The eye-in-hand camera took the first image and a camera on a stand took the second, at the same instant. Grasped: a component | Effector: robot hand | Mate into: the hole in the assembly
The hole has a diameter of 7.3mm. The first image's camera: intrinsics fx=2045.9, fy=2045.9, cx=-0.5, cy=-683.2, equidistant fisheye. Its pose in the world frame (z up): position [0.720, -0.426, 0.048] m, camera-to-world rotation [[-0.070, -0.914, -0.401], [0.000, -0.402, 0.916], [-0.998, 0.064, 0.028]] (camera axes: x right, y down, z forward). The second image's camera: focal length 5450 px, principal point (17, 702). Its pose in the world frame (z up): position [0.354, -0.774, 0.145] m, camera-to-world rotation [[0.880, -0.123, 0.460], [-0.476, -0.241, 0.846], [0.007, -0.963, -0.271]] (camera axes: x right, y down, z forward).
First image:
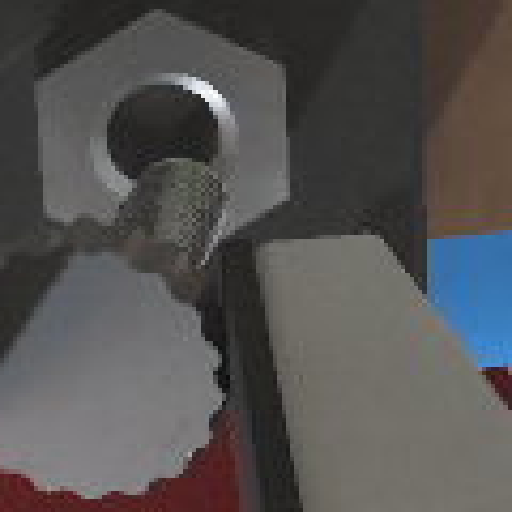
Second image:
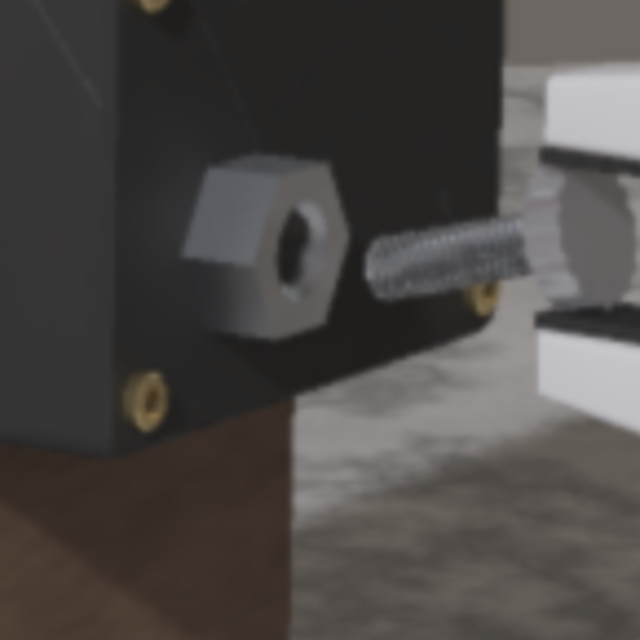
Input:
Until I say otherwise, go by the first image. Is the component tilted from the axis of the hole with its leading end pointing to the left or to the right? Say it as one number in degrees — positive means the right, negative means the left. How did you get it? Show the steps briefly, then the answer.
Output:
Leading end at (182, 201)
20 mm back along its center line: (97, 343)
If it were straight, that would be at (202, 336)
The difference has a component of 105.5 px to the left
At about 20.07 px/mm, that's 105.5 / 20.07 = 5.3 mm
Its back end leans asin(5.3 / 20) = 15° that way, so its leading end points to the right
Answer: 15
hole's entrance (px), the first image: (163, 141)
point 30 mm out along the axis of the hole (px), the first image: (190, 330)
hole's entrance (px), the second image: (301, 250)
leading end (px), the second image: (382, 269)
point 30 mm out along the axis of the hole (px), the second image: (579, 287)
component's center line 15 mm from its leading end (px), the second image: (516, 246)
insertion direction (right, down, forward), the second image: [-0.83, -0.16, 0.53]
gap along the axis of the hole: 9.3 mm
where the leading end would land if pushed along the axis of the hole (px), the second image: (297, 258)
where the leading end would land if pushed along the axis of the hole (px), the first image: (174, 151)
